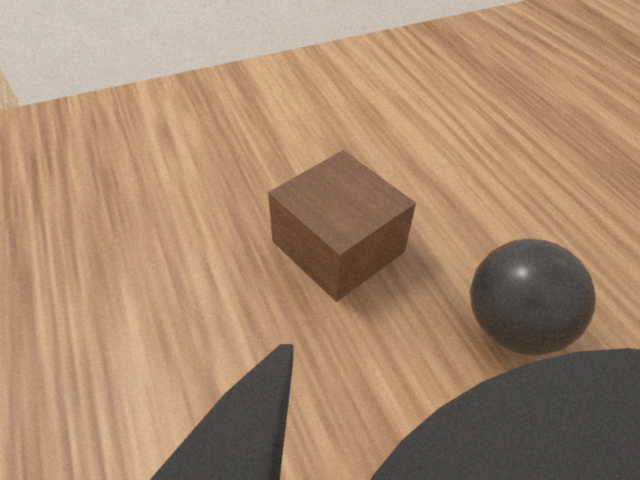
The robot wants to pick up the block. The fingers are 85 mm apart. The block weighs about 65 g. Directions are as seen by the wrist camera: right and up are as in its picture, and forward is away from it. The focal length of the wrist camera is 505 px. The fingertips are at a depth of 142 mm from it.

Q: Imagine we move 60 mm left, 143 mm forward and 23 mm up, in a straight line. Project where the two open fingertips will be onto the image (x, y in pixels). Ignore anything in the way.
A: (200, 256) and (350, 259)

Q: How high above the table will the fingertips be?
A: -5 mm

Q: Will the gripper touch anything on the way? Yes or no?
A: Yes
